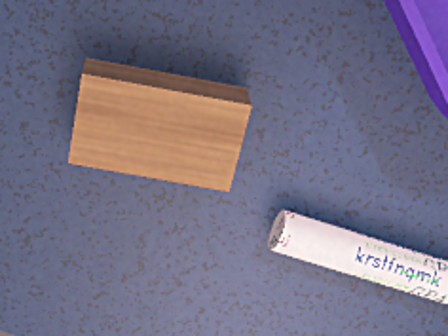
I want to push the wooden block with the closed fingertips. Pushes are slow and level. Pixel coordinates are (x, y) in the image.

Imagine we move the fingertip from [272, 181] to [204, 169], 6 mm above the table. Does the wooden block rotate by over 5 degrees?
Yes.
